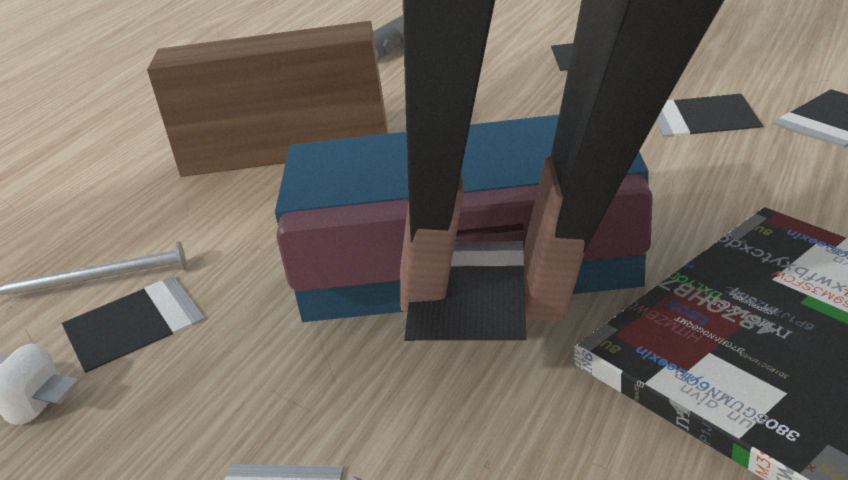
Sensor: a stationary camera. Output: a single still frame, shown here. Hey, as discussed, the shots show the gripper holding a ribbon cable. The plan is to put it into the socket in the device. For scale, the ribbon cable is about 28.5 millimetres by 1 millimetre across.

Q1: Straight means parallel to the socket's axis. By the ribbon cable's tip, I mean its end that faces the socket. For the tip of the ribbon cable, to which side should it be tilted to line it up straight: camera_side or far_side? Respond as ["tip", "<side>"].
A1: ["tip", "far_side"]

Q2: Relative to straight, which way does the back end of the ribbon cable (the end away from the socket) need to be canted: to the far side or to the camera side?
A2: Camera side

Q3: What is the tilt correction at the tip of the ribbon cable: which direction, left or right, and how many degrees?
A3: Left, 5.5°

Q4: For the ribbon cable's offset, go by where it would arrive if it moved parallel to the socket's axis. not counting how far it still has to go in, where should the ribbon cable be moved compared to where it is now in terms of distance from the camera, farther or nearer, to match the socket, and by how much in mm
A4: nearer, 2 mm

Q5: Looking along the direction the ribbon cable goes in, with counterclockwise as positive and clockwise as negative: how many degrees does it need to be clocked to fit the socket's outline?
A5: 2.6°

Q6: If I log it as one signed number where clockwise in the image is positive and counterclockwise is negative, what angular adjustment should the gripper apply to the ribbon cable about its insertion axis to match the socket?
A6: -2.6°

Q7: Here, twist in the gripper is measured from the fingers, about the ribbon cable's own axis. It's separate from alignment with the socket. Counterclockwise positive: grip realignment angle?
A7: -10.3°

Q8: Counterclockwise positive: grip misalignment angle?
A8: +10.3°

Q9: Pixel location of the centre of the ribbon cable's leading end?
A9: [469, 243]

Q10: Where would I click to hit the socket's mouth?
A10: [467, 233]

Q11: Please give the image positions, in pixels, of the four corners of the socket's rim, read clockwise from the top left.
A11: [412, 236], [523, 224], [523, 230], [413, 242]

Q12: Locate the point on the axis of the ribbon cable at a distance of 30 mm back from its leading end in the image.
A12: [465, 319]

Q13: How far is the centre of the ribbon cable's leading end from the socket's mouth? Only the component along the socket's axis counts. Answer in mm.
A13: 2 mm

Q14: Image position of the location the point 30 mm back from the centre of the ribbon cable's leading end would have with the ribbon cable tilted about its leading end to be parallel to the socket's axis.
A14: [477, 314]

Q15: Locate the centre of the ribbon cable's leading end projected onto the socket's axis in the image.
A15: [468, 236]

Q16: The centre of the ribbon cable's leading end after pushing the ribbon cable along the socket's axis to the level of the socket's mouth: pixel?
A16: [468, 240]
